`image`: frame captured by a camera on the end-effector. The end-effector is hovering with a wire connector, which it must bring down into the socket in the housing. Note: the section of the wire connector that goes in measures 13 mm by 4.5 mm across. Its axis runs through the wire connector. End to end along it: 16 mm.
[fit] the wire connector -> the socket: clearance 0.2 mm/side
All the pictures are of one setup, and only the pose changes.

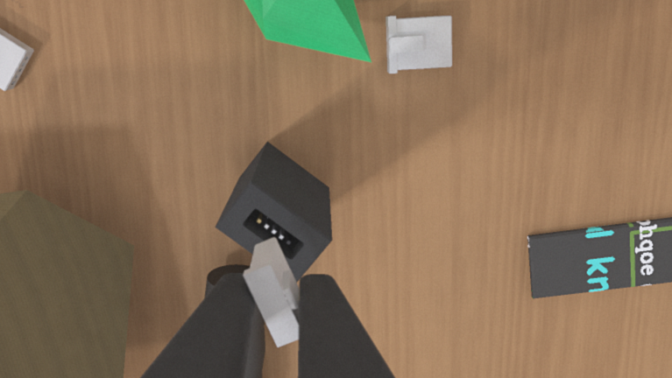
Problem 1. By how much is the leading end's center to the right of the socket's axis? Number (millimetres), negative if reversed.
2.2
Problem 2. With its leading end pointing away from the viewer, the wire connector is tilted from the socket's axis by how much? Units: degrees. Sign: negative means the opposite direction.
2
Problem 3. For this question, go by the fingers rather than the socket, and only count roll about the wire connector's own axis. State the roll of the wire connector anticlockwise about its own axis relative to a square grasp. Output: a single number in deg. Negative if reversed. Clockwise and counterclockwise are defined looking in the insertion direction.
24
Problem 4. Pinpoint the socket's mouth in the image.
(273, 234)

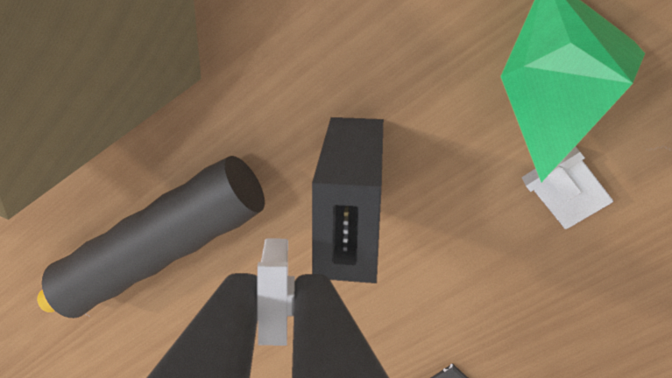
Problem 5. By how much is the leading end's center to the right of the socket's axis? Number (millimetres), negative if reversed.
-11.7
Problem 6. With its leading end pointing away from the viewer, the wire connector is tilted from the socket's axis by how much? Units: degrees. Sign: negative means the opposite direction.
12
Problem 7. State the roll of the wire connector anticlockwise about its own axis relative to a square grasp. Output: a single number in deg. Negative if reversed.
0
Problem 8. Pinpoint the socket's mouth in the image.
(345, 235)
